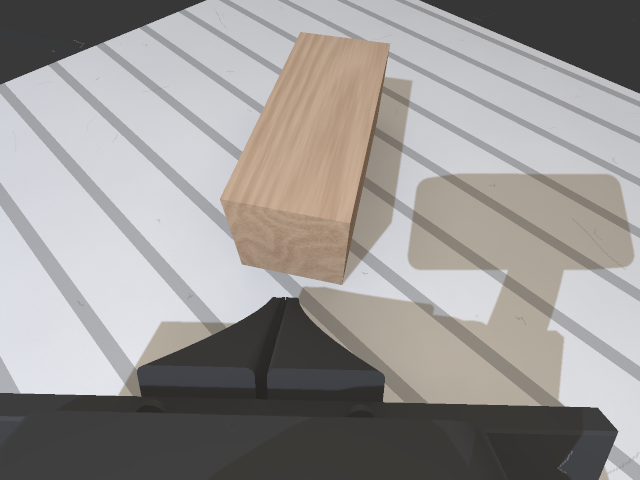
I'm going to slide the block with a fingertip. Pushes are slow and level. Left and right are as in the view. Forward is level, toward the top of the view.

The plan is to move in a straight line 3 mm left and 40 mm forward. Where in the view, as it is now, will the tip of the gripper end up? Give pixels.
(282, 211)

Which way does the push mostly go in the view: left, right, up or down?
up

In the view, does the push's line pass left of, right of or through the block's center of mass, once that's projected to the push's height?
Left of it

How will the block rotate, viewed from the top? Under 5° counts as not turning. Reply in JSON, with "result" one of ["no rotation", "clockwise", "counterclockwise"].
{"result": "clockwise"}
